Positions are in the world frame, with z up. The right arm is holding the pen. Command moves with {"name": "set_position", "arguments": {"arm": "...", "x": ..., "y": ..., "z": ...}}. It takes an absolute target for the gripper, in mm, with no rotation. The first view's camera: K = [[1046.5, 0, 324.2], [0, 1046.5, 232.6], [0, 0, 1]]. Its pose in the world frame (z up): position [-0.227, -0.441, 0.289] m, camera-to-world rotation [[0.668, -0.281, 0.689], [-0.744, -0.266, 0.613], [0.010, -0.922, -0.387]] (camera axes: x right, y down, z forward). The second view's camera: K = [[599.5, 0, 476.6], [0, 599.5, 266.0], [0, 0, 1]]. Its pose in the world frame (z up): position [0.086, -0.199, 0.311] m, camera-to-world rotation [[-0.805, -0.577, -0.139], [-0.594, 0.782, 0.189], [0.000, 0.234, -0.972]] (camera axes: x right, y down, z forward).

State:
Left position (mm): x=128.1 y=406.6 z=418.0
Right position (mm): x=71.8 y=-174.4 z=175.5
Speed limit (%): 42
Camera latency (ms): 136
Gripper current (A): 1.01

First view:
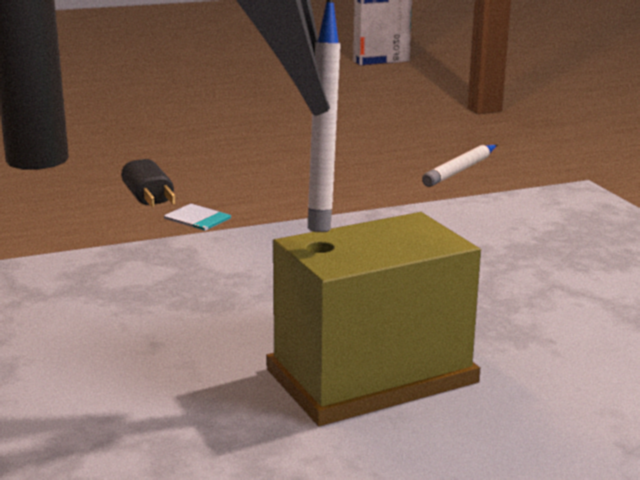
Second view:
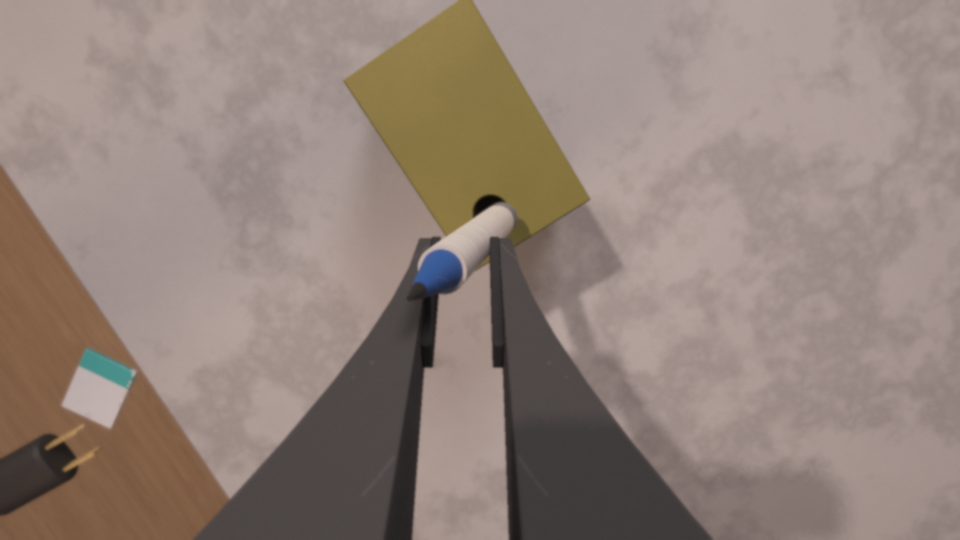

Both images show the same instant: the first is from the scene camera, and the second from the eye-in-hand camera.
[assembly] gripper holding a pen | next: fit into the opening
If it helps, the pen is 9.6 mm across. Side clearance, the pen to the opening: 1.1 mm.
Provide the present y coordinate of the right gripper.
-174.4 mm
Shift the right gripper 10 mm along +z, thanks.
{"name": "set_position", "arguments": {"arm": "right", "x": 71.8, "y": -174.4, "z": 185.5}}
